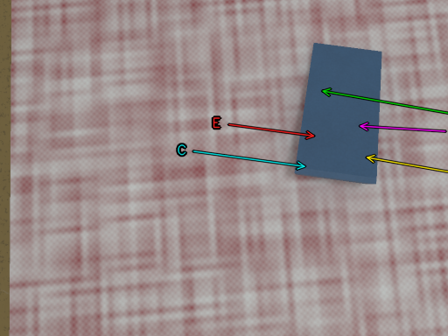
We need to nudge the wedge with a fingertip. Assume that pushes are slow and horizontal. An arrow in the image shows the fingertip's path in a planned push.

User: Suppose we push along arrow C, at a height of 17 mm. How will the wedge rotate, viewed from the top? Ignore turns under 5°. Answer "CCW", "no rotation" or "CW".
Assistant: CCW
